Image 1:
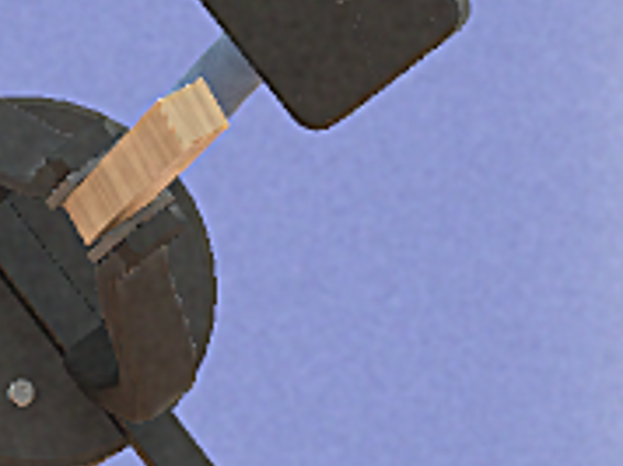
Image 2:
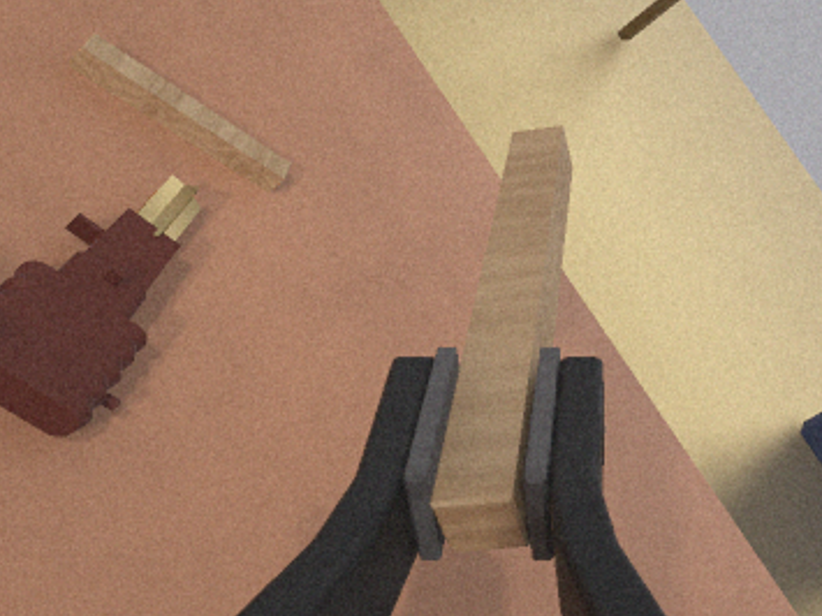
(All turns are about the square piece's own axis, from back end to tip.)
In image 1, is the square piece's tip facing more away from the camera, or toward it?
toward
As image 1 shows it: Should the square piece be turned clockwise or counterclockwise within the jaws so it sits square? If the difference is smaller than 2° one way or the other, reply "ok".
counterclockwise
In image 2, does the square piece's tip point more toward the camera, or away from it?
away
